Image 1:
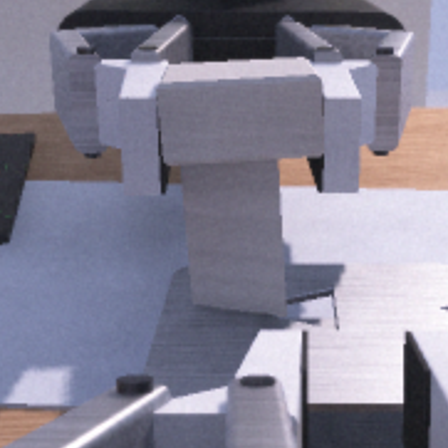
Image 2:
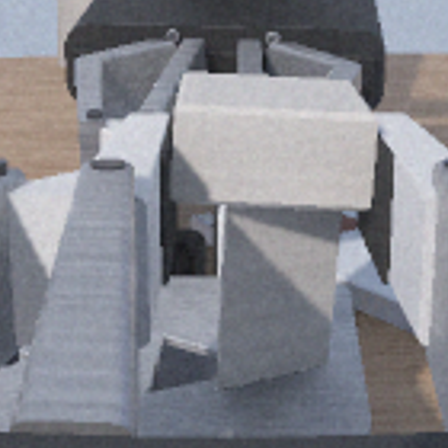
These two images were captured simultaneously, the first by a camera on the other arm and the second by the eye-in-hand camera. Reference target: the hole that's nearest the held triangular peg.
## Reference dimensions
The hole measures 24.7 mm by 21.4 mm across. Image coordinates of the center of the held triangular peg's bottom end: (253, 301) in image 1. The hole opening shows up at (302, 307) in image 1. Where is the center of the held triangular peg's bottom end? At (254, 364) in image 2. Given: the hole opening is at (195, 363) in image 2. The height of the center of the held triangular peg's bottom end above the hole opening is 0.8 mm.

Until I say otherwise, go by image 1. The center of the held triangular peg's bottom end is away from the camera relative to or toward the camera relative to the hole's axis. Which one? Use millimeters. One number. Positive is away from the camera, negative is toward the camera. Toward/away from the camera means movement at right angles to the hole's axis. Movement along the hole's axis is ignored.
1.6
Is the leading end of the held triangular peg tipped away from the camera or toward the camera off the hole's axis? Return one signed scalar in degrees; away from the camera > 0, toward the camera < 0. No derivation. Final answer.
-1
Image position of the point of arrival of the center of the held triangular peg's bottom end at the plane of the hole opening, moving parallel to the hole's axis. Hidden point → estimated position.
(253, 305)
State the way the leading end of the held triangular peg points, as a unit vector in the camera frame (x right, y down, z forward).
[0.04, 0.93, 0.36]
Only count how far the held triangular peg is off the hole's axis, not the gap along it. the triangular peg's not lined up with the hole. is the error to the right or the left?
to the left
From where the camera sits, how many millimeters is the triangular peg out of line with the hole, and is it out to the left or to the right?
10.8 mm, to the left
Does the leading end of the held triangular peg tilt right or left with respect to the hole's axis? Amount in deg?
right, 3°
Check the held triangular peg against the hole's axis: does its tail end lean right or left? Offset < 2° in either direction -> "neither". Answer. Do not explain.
left
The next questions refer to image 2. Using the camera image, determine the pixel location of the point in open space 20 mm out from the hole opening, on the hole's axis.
(194, 262)
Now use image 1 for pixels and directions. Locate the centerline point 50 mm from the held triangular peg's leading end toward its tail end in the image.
(238, 73)
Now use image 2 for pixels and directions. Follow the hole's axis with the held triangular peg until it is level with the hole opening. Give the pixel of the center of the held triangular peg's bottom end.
(254, 368)
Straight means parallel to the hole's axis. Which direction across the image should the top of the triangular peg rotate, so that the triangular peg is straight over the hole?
Left
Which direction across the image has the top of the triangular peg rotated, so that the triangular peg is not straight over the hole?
Right
